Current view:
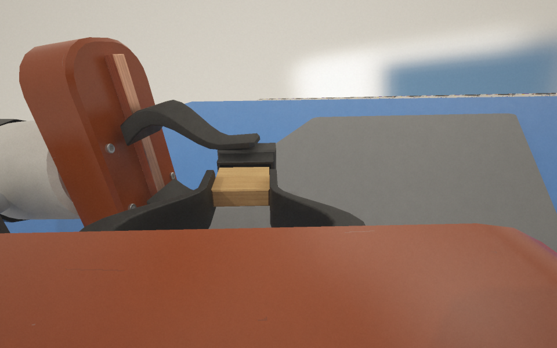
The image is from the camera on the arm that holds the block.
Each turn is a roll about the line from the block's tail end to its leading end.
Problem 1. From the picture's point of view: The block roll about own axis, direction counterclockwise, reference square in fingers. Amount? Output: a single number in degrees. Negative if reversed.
0.0
